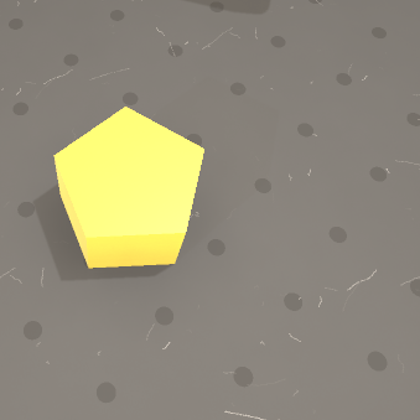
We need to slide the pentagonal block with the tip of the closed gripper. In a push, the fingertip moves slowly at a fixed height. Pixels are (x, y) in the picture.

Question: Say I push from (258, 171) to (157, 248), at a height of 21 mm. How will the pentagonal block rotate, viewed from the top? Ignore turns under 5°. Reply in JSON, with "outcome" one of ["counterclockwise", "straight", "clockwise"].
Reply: {"outcome": "clockwise"}
